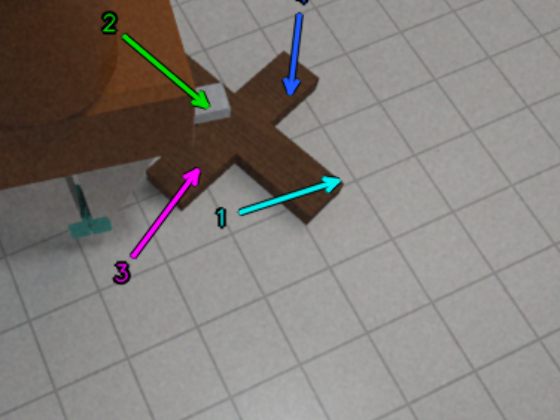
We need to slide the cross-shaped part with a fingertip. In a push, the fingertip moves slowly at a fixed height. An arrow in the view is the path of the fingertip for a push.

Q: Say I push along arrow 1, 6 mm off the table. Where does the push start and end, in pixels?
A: From [240, 212] to [337, 180]

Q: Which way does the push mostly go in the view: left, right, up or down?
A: right

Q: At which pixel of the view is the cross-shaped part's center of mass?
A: [234, 128]

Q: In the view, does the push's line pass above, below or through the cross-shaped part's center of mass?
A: Below it

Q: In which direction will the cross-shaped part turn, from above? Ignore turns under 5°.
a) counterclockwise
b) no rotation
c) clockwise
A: a
